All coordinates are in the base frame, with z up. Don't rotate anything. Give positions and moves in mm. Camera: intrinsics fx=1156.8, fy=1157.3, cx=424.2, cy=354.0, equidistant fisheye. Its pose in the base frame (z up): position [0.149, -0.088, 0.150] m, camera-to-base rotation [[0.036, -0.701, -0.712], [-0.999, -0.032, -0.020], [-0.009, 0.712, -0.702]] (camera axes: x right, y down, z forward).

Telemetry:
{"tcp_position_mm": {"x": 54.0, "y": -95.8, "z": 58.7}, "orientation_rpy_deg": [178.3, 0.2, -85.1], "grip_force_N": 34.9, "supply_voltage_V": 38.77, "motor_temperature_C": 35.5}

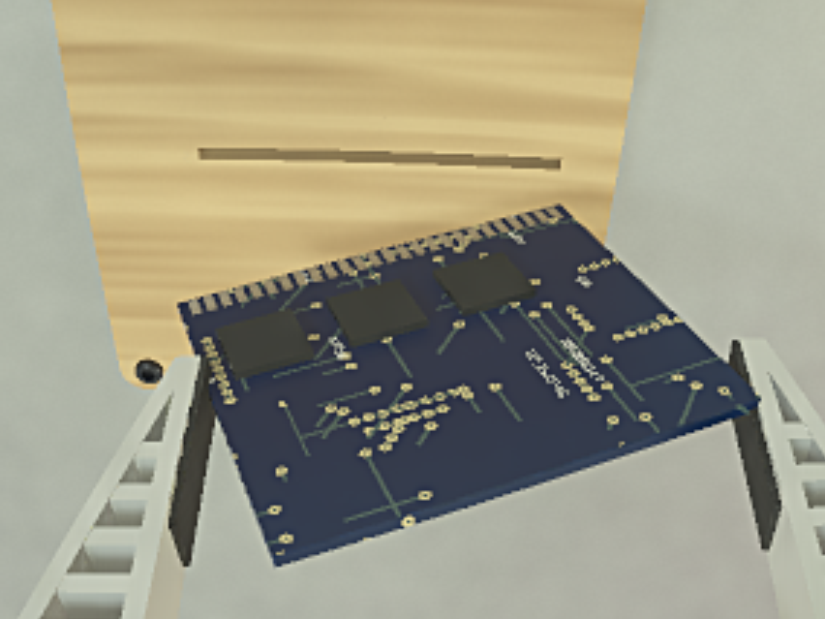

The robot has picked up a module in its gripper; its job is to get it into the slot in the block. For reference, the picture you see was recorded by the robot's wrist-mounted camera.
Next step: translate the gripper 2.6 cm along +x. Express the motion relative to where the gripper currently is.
{"x": 26.0, "y": 0.0, "z": 0.0}
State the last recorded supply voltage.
38.77 V
